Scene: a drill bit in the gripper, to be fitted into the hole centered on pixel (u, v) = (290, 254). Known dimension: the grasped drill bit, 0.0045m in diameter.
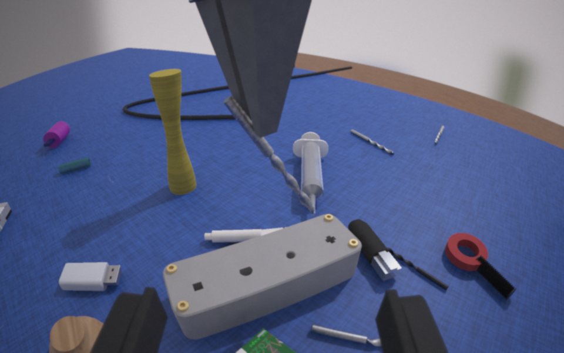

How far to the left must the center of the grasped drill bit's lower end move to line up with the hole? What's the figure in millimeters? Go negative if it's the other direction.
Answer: 9
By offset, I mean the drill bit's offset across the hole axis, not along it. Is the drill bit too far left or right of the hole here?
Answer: right
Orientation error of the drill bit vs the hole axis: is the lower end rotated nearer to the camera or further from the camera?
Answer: Further
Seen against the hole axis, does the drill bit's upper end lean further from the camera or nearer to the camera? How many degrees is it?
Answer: 4 degrees nearer
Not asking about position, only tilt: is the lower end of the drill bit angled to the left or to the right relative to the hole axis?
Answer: Right
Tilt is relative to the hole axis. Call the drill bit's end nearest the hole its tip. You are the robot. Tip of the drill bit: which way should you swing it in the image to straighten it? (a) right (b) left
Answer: b
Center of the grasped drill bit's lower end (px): [312, 210]
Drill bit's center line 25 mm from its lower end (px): [283, 172]
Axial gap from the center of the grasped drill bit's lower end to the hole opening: 30 mm
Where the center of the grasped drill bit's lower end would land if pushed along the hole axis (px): [308, 255]
